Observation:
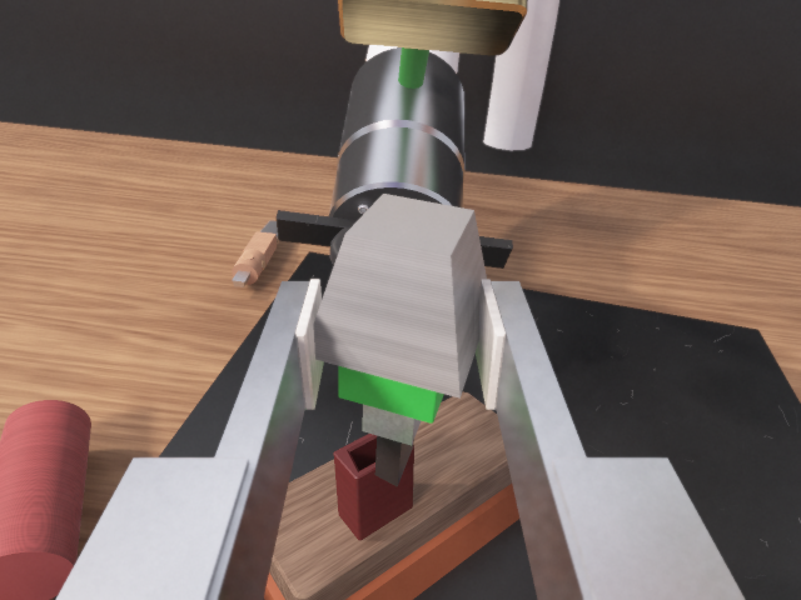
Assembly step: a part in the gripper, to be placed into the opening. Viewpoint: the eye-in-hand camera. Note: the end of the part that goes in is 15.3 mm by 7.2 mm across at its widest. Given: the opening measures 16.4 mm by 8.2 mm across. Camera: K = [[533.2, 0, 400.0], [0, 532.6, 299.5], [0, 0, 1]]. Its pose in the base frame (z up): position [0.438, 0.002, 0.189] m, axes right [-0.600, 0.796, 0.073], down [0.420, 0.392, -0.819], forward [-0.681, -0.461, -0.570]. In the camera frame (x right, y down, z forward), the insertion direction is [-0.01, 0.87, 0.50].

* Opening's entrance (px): (374, 448)
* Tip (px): (393, 463)
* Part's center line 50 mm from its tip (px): (405, 326)
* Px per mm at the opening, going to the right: 3.3
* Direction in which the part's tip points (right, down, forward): [-0.06, 0.83, 0.56]
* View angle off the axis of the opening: 45°
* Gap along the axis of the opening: 2.7 mm
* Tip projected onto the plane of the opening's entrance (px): (393, 470)

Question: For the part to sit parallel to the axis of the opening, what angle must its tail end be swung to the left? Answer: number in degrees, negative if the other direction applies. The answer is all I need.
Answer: 3

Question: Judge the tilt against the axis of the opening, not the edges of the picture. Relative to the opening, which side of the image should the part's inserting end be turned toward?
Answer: Right

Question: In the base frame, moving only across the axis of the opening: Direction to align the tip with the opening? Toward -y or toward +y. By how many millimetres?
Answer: -y, 10.0 mm

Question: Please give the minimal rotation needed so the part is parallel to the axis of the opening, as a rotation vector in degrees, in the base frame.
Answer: [5, -1, 0]

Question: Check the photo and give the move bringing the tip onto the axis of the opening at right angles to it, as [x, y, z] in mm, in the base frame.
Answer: [-3.2, -10.0, -1.2]

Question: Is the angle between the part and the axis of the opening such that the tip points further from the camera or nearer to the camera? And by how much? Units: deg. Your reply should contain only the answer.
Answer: Further, 4°

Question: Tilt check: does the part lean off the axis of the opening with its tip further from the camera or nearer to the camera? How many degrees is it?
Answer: Further, 4°

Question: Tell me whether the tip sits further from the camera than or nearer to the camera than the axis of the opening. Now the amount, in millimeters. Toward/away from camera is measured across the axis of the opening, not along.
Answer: Nearer, 8.8 mm

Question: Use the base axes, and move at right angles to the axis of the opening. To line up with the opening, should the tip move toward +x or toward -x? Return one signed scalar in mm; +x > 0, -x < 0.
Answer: -3.2

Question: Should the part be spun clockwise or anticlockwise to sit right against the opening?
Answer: clockwise

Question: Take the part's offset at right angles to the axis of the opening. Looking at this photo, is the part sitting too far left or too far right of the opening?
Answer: It's sitting too far right.

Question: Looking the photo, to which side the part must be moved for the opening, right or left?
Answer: Left

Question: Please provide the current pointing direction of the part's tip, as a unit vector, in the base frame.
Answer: [0.01, 0.02, -1.00]
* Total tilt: 5°
